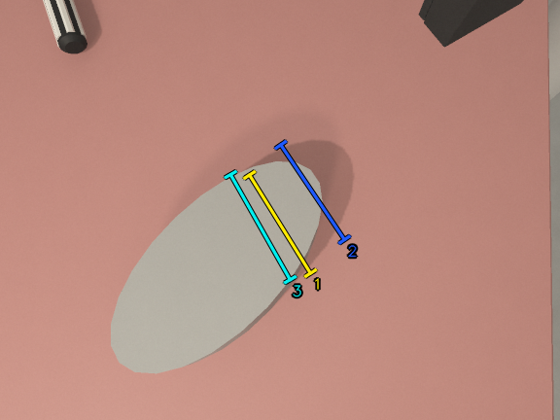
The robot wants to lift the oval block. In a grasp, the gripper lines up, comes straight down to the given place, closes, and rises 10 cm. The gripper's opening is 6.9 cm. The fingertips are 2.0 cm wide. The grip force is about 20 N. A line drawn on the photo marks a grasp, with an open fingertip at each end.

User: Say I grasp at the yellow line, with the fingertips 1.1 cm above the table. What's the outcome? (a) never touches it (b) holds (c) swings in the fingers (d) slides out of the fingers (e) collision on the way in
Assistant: b
